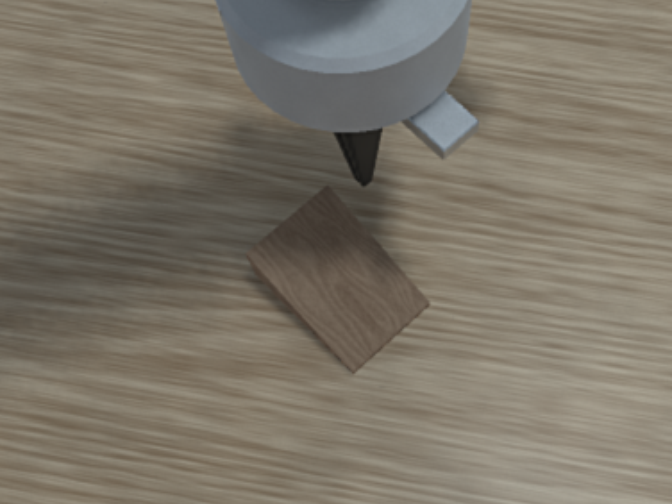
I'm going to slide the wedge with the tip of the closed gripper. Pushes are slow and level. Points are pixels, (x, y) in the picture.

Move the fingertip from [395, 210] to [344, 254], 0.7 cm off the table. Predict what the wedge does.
It slides along with almost no turn.
